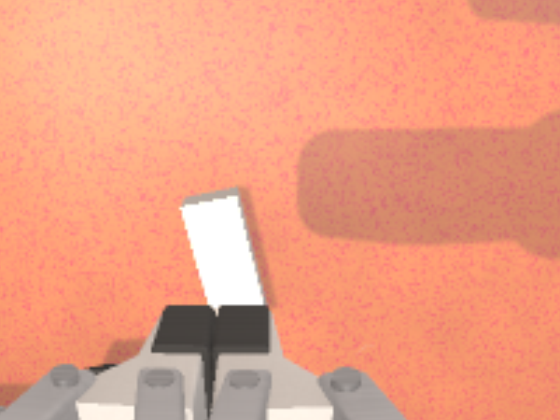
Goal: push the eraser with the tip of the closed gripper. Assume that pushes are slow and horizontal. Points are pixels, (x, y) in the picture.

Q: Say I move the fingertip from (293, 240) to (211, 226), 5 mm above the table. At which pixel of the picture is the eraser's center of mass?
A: (226, 259)

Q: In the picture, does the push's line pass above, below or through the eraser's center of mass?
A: Above it

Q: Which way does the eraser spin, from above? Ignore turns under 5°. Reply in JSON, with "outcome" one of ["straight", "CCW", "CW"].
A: {"outcome": "CCW"}
